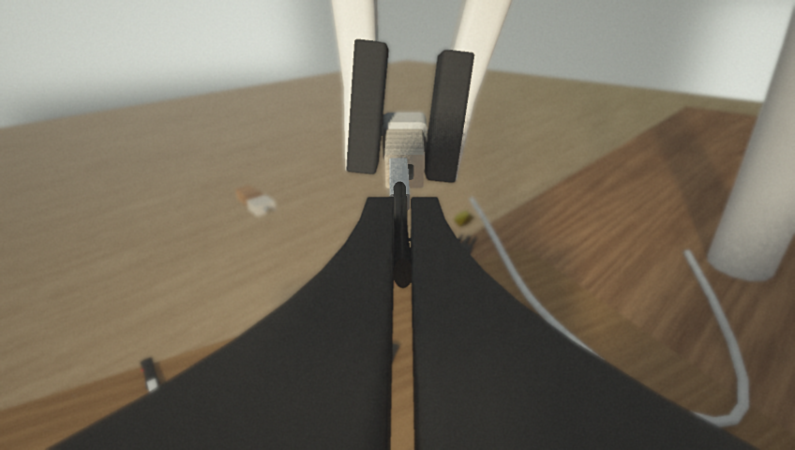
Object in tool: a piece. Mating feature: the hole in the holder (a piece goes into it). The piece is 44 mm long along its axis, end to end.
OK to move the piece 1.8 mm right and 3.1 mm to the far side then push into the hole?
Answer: Yes. It's already straight, so go ahead.

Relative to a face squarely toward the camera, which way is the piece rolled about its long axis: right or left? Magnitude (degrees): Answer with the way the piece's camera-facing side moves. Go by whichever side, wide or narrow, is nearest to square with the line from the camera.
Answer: Right, 2°

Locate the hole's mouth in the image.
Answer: (404, 172)

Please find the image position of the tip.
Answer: (398, 165)

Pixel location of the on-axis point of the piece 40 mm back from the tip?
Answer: (402, 261)

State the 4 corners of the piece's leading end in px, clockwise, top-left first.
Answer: (389, 157), (407, 157), (407, 172), (389, 173)

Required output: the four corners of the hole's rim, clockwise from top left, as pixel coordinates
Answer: (395, 164), (413, 164), (413, 179), (395, 179)

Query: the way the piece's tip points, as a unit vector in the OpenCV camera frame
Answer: [-0.03, -0.63, 0.77]

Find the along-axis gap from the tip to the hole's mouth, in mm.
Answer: 1.4 mm

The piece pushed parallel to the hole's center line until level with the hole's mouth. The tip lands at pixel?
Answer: (398, 162)

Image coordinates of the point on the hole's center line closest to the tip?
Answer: (404, 174)

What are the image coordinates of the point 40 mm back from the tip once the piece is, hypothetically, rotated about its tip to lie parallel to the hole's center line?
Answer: (396, 262)
